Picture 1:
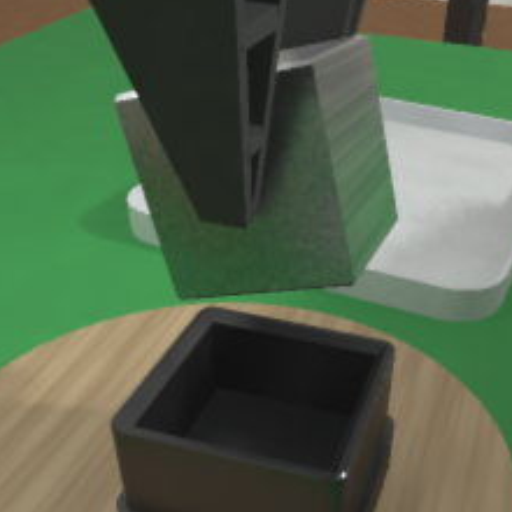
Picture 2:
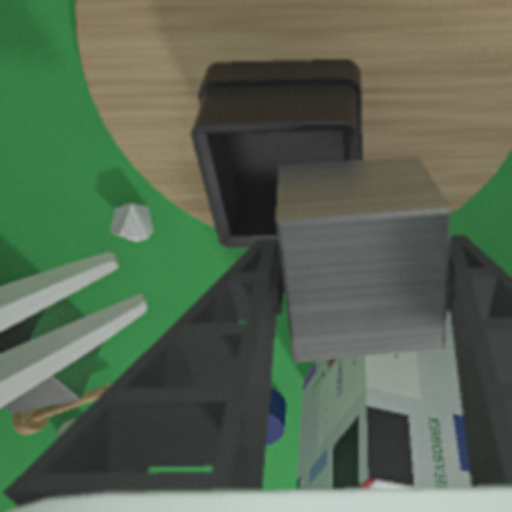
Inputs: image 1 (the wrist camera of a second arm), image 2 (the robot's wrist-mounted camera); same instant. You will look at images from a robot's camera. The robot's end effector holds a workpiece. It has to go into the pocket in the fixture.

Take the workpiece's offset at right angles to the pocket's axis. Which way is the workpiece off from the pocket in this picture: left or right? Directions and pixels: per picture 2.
right

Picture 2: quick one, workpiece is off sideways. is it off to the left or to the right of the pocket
to the right

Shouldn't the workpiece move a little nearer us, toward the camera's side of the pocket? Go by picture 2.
No

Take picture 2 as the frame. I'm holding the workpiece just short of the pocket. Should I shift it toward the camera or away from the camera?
I should shift it away from the camera.

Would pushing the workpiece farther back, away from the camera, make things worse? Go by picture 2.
No

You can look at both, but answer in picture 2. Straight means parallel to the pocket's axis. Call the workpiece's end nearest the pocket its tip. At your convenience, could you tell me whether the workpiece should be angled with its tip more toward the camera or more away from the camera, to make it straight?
Toward

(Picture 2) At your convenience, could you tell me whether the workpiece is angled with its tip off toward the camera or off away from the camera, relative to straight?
Away

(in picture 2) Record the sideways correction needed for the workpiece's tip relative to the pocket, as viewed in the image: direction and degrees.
Right, 4°

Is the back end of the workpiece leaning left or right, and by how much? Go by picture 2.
Right, 4°
